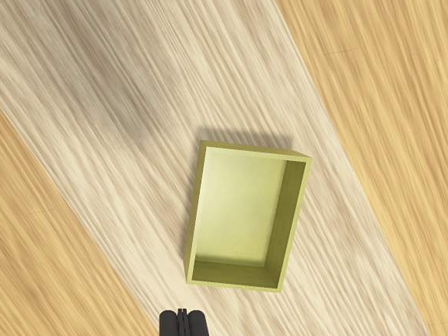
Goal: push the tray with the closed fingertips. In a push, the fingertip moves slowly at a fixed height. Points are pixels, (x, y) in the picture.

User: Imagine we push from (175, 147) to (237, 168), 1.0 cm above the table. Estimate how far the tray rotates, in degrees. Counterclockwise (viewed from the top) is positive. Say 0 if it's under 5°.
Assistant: -31
